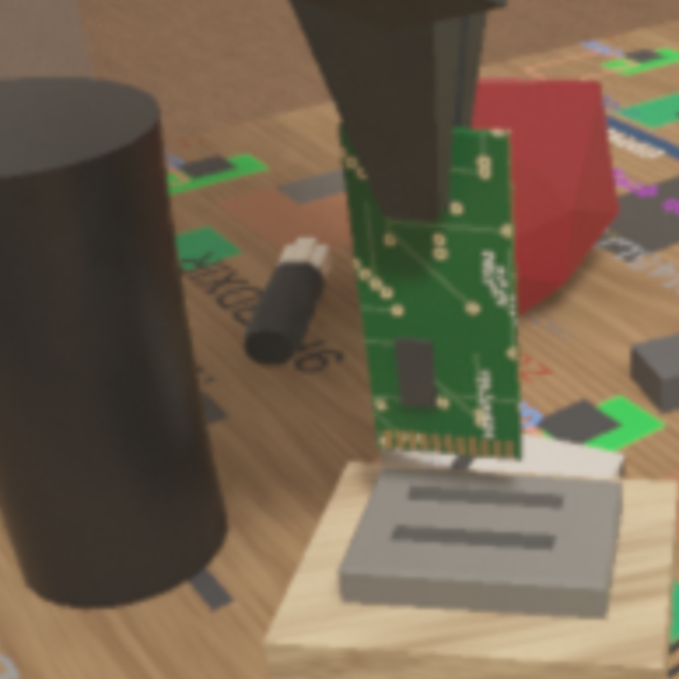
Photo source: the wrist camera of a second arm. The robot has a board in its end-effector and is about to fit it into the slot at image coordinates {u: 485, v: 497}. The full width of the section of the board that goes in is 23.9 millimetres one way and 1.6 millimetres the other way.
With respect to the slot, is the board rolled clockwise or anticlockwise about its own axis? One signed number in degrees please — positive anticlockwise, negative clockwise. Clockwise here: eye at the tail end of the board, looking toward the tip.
-3
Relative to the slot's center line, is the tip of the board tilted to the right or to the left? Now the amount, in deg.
0°
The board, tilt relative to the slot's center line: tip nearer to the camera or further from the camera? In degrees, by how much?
0°
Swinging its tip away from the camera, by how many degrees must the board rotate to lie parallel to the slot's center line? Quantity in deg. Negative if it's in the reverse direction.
0
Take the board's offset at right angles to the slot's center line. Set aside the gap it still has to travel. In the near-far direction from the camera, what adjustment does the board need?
Move it nearer the camera.
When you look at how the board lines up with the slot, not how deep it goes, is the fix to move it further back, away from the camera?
No
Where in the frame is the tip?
(450, 452)
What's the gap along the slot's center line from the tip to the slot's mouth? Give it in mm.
8.4 mm
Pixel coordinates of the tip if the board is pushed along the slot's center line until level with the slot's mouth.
(454, 493)
